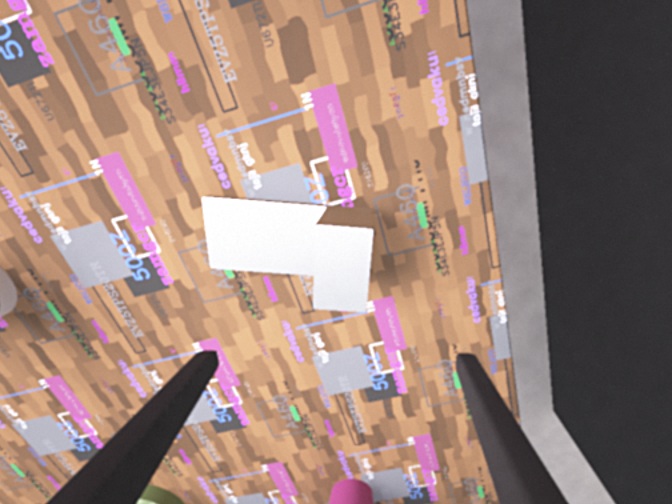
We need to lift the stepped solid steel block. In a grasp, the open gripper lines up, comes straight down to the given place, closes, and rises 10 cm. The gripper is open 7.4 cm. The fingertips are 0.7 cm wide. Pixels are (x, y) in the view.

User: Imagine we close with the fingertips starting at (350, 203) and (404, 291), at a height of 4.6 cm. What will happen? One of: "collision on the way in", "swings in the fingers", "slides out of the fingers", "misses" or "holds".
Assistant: slides out of the fingers
